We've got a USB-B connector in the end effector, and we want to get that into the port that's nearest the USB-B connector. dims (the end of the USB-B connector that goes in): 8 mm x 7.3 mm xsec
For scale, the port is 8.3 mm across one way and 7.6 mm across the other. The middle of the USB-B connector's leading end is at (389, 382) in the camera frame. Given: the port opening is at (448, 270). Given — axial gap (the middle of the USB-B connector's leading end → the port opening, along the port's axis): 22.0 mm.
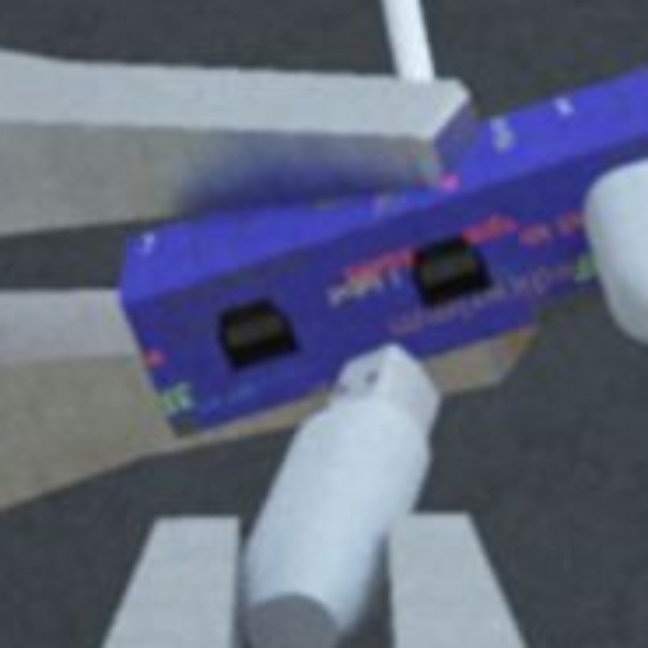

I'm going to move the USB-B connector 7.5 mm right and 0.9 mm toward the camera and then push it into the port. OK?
No. Tilt the USB-B connector's back end 14.9° right and 3.0° toward the camera, pivoting on its leading end. Turn it 12.3° clockwise, as seen from its back end. Then make that move, and push it straight in.
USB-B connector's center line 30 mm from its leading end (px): (316, 566)
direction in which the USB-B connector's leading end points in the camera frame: [0.23, -0.34, 0.91]
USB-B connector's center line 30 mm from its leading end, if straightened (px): (401, 548)
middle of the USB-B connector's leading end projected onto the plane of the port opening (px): (381, 285)
